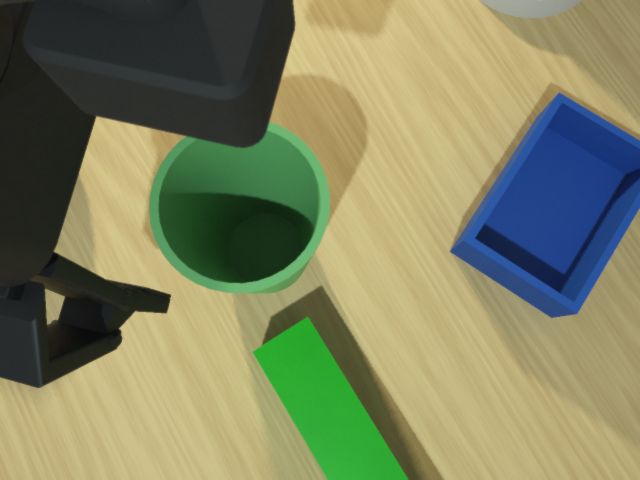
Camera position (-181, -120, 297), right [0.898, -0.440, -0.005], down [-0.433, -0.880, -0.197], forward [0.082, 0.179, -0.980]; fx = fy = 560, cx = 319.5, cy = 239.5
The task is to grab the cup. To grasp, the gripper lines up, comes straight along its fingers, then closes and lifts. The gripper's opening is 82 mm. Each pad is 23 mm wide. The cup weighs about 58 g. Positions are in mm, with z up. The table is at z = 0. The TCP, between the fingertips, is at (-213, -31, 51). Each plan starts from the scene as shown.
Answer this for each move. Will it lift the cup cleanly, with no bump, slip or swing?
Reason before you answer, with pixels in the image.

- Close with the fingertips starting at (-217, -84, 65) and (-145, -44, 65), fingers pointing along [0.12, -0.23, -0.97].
Open fingertips: (206, 309) and (320, 154)
Their height above the table: 65 mm
Way in: clear.
The fingers overlap it by 38 mm from their tips.
Width at the pads: 62 mm
Once gripped, the pads press on it head-on.
Weight: about 58 g
Center of mass: (255, 231)
The pads can hold that.
Answer: Yes.

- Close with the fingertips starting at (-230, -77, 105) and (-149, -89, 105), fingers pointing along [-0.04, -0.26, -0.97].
Open fingertips: (138, 301) and (365, 229)
Their height above the table: 105 mm
Way in: clear.
Between the pads: nothing. They close 3 mm short of it.
Answer: No.

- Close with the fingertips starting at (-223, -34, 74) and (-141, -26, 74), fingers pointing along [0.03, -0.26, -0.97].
Open fingertips: (139, 205) and (309, 106)
Their height above the table: 74 mm
Way in: clear.
The fingers overlap it by 25 mm from their tips.
They meet a corner or a slope.
That's too steep for friction to hold.
Answer: No.

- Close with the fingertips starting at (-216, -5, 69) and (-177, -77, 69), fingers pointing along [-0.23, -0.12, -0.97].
Open fingertips: (133, 142) and (286, 251)
Their height above the table: 69 mm
Way in: a finger hits the cup at (329, 208).
Answer: No.

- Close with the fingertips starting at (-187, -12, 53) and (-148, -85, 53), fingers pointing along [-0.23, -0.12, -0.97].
Open fingertips: (208, 142) and (354, 245)
Their height above the table: 53 mm
Way in: clear.
The fingers overlap it by 47 mm from their tips.
Width at the pads: 53 mm
Once gripped, the pads press on it about 5° from head-on.
Weight: about 58 g
Center of mass: (255, 231)
The pads can hold that.
Answer: Yes.

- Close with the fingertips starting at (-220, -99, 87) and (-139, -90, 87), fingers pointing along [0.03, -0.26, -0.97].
Open fingertips: (201, 345) and (387, 230)
Their height above the table: 87 mm
Way in: clear.
The fingers overlap it by 14 mm from their tips.
They meet a corner or a slope.
That's too steep for friction to hold.
Answer: No.

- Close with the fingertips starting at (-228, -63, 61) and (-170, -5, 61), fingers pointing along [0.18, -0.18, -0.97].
Open fingertips: (164, 277) and (233, 106)
Their height above the table: 61 mm
Way in: clear.
The fingers overlap it by 38 mm from their tips.
They meet a corner or a slope.
That's too steep for friction to hold.
Answer: No.
